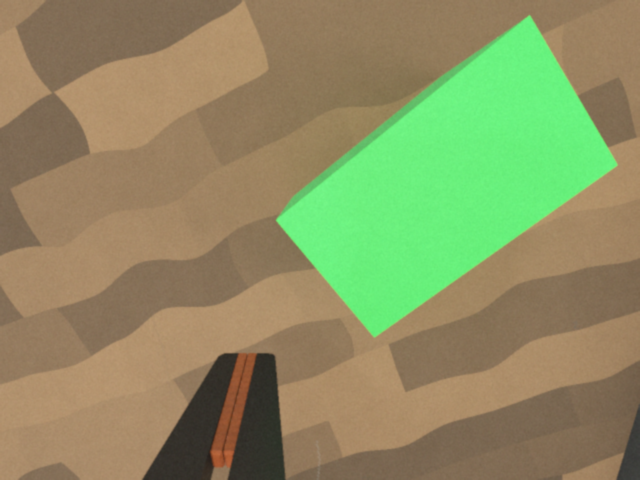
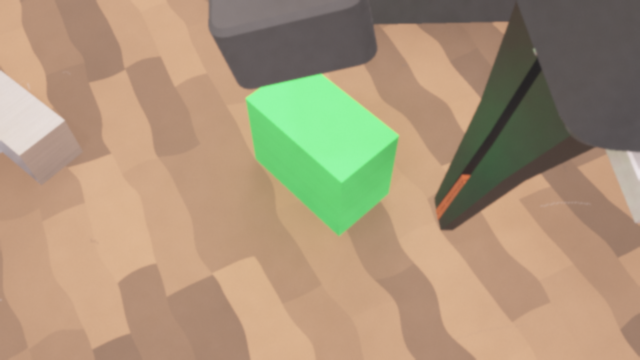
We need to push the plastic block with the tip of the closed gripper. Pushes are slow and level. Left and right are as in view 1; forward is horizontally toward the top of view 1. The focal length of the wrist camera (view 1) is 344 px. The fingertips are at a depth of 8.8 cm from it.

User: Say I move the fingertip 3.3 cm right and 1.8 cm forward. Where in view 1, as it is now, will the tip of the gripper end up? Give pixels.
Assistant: (380, 291)

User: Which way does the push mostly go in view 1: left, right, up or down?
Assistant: right

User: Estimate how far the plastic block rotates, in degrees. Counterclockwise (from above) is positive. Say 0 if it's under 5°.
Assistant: 13

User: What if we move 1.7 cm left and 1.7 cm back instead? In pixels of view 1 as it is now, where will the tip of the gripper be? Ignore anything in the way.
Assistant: (187, 417)

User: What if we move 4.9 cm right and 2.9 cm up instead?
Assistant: (497, 451)

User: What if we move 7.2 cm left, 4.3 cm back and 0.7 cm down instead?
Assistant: (24, 473)
